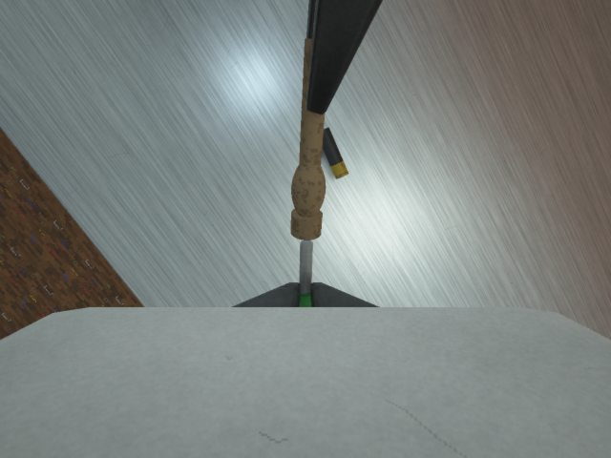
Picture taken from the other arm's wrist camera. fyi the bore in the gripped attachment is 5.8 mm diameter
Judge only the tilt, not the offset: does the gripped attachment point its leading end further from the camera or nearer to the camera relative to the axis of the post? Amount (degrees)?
11° further
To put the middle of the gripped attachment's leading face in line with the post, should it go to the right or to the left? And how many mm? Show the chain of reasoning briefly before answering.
Leading end at (305, 233), post at (306, 241)
Gap along the axis ≈ 3.9 mm
Pushed straight on, it lands at (305, 242)
Its miss has a component of 1.1 px to the left
Scale that way ≈ 2.45 px/mm
Offset = 1.1 / 2.45 = 0.4 mm
=> 0.4 mm right
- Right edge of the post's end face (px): (311, 241)
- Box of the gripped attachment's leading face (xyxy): [290, 226, 320, 240]
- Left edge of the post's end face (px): (301, 241)
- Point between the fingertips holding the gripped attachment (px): (311, 113)
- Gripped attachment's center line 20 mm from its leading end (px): (308, 186)
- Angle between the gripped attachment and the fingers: 17°
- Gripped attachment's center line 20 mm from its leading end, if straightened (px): (307, 183)
